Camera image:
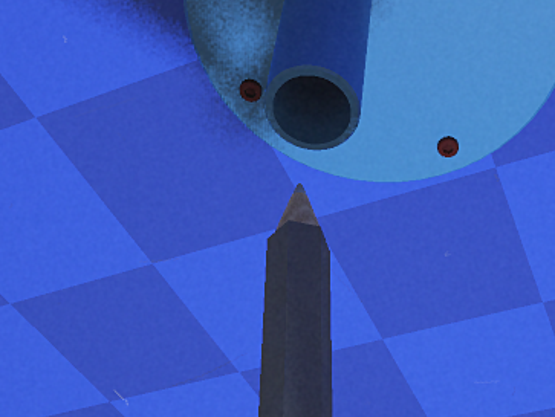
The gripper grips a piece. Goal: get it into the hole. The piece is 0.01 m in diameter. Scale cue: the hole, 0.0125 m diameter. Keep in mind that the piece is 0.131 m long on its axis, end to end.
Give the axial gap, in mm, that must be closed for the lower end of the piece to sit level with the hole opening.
4.2 mm
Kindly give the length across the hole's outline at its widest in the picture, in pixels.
79
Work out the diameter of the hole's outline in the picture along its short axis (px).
67
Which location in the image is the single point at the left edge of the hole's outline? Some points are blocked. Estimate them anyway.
[272, 102]
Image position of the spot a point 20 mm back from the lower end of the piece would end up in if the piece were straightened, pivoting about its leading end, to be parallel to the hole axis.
[286, 269]
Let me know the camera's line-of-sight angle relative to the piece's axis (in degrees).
37
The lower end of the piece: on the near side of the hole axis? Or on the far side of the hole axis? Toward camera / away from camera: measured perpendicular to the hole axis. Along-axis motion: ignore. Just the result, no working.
Far side
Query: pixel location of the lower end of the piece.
[299, 185]
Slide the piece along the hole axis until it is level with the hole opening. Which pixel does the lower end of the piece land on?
[302, 169]
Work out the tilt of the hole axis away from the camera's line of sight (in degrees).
35
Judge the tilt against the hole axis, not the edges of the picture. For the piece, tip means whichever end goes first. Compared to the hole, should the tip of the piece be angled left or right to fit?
Right.
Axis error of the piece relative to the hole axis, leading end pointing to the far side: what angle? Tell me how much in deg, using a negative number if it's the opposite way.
3
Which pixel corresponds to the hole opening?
[311, 111]
